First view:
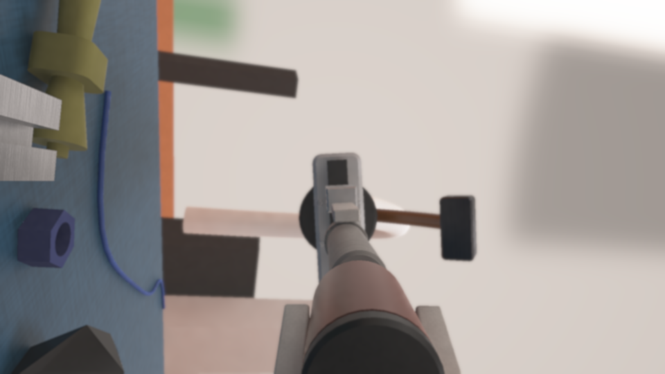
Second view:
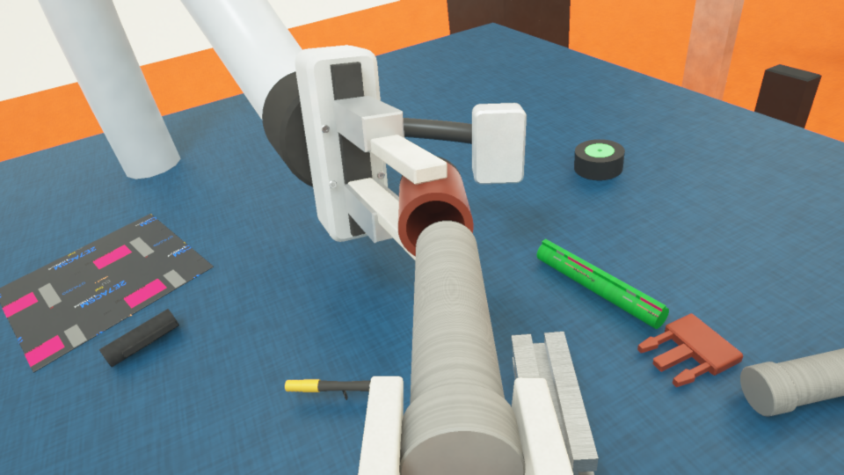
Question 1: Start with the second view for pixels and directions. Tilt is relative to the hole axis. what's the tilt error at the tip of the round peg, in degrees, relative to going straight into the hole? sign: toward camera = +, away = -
+1.6°
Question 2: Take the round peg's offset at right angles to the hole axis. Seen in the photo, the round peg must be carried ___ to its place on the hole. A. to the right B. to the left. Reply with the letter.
B
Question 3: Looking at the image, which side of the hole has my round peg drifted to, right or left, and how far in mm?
Right, 3 mm
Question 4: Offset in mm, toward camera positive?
1 mm
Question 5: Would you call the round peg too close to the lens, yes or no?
Yes
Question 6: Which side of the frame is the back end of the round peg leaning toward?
Left
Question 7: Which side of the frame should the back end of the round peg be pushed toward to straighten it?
Right
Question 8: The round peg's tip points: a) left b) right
b
